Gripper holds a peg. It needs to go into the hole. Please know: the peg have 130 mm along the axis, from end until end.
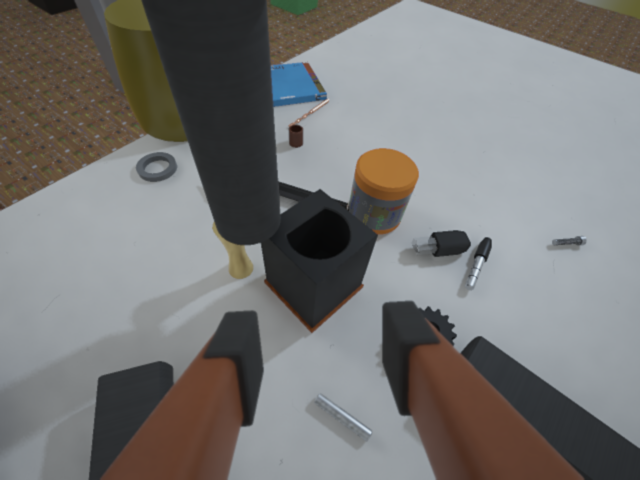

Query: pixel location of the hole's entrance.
(318, 231)
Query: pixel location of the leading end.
(248, 220)
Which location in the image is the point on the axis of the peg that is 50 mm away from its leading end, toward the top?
(234, 146)
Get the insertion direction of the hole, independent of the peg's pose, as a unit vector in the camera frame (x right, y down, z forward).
[-0.06, 0.58, 0.81]
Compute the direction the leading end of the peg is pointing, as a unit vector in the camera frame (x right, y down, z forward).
[-0.06, 0.58, 0.81]
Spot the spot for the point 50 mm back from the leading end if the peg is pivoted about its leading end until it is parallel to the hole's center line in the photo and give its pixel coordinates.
(234, 146)
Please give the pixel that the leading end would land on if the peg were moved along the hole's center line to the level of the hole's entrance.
(249, 221)
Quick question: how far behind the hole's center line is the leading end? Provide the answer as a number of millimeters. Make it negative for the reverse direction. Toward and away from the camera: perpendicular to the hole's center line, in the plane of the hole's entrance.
9
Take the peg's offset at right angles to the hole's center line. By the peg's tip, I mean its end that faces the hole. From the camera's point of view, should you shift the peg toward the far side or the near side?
The near side
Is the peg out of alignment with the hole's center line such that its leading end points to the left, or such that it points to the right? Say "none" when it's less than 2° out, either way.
none
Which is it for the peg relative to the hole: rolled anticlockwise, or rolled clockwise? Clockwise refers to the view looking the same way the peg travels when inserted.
Clockwise
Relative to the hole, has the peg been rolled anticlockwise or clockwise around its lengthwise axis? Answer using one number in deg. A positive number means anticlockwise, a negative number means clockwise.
-27
